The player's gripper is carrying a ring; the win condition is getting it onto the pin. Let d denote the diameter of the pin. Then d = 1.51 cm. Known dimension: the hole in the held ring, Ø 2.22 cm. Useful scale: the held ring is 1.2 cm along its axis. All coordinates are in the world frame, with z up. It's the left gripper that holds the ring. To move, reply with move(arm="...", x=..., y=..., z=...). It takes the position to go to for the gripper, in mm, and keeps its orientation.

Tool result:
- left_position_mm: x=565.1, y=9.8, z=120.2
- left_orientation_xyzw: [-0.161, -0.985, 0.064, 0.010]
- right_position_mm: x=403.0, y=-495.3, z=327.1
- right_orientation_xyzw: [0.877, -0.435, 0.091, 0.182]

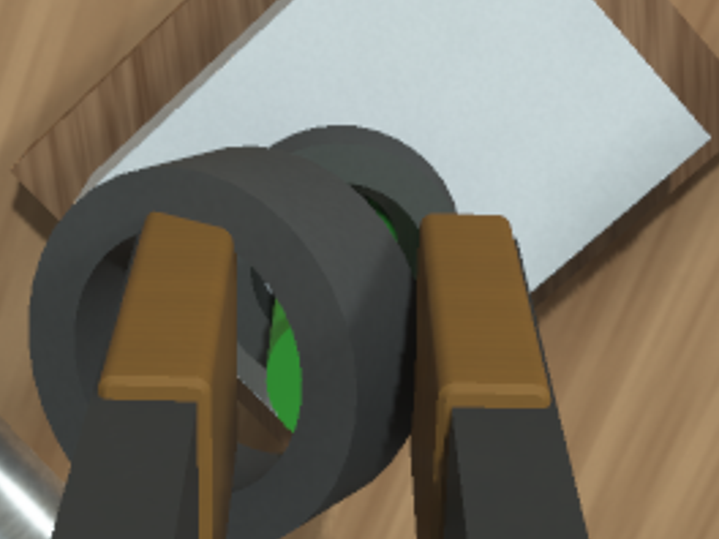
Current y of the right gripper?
-495.3
